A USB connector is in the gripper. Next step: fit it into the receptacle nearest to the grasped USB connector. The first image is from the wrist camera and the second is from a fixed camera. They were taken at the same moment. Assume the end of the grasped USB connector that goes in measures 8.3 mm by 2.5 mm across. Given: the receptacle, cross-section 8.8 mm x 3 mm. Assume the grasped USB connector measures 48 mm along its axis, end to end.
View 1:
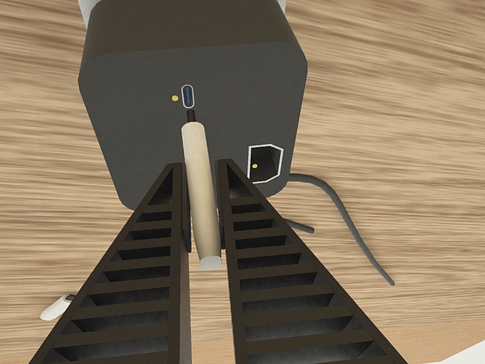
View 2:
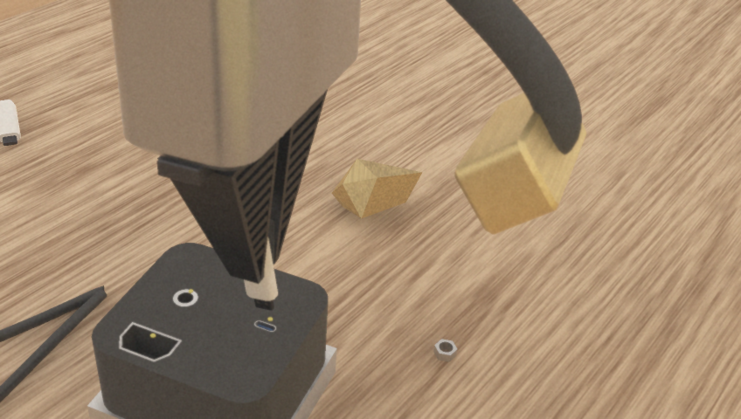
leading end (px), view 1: [191, 117]
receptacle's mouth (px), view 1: [188, 96]
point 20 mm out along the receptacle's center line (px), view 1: [193, 137]
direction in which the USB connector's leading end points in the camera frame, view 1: [-0.17, -0.84, 0.51]
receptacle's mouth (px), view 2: [265, 326]
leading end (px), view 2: [264, 307]
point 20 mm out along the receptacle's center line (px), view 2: [264, 290]
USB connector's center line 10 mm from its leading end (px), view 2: [261, 288]
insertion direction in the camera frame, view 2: [-0.06, 0.79, 0.61]
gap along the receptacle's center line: 10.9 mm
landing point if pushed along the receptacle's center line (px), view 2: [265, 326]
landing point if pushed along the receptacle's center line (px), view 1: [188, 96]
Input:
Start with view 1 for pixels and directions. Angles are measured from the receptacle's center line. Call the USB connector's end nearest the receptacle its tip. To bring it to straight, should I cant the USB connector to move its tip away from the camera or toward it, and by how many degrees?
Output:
Tip away from the camera, 8°
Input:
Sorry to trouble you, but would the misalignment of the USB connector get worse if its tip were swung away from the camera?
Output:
No
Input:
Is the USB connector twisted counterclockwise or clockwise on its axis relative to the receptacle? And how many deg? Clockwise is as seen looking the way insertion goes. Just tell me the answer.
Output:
2° counterclockwise
